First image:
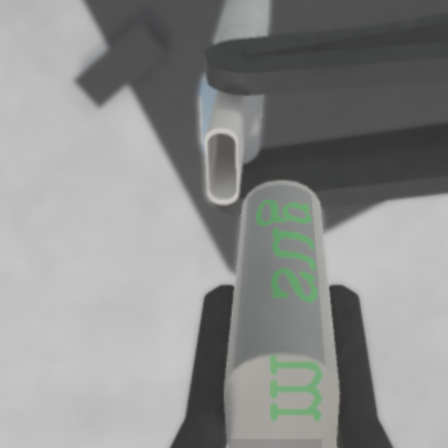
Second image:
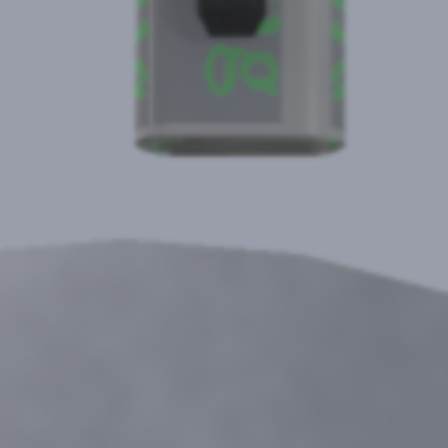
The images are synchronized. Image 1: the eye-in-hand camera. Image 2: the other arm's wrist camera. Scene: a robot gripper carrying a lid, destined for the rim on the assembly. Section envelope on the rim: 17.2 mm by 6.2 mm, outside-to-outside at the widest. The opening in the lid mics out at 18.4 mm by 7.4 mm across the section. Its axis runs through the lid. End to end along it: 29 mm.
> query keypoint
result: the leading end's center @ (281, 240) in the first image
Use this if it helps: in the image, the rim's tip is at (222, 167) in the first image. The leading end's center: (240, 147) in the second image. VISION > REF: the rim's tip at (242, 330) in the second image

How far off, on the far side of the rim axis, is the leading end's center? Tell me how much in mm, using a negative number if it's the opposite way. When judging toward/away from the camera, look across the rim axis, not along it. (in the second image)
-11.3
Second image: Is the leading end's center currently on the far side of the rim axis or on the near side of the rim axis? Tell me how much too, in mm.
Near side, 11.3 mm
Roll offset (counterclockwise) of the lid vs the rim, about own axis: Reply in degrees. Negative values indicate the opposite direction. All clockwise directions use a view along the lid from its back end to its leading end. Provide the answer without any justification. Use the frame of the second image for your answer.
+1
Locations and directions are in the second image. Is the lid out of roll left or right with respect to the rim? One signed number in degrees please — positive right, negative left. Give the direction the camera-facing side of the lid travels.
+1
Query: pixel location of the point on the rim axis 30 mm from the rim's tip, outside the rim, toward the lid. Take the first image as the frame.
(200, 292)
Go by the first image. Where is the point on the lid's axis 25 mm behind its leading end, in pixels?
(281, 392)
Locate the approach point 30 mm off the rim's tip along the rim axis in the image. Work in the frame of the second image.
(243, 77)
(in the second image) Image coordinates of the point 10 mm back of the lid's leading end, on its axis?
(240, 57)
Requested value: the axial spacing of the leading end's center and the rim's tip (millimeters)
19.5 mm
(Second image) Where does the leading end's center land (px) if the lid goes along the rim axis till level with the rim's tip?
(239, 324)
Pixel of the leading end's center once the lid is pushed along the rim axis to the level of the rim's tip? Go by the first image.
(281, 167)
